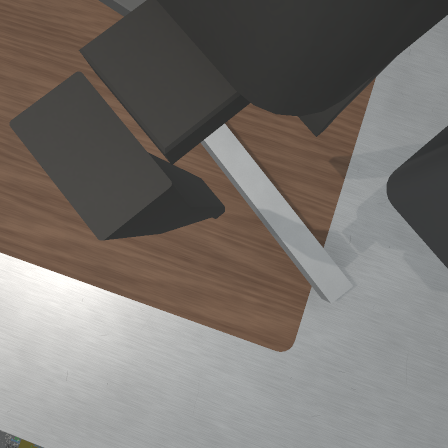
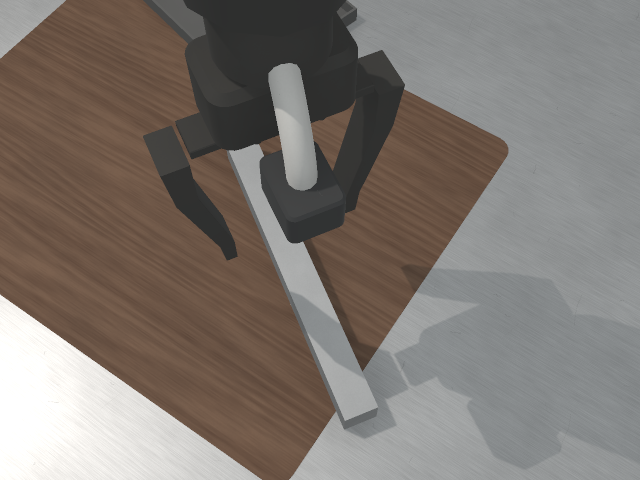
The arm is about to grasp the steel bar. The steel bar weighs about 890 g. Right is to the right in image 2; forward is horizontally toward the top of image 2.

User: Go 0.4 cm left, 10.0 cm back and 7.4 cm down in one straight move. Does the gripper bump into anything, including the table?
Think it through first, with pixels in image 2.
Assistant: Path of the gripper's tip: (285, 221) to (282, 411)
Height above the table: 8.1 cm to 0.7 cm
After 10.0 cm, a finger hits the steel bar at (336, 336).
Answer: Yes.
